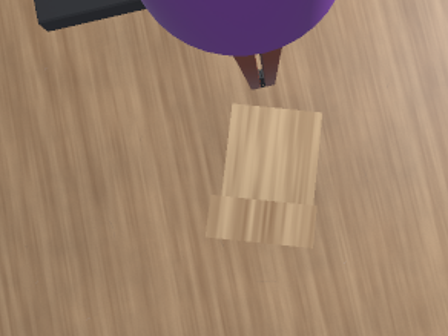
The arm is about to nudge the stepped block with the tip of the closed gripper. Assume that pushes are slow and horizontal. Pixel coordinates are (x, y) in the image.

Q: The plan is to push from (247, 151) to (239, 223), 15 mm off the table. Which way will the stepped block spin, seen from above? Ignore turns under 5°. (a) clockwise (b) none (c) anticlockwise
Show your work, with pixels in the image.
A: In the image, it goes mostly down.
The center of mass is at (267, 196).
The push's line passes left of the center of mass.
Pushing down, left of the center of mass, turns it counterclockwise.
Answer: c
